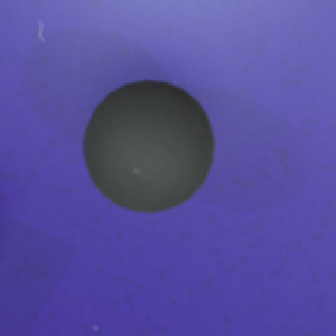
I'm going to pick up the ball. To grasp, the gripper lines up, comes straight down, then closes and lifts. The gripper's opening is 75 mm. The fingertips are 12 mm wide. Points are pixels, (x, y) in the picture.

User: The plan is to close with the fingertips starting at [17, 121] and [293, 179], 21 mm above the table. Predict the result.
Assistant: It's held firmly, and lifts cleanly.
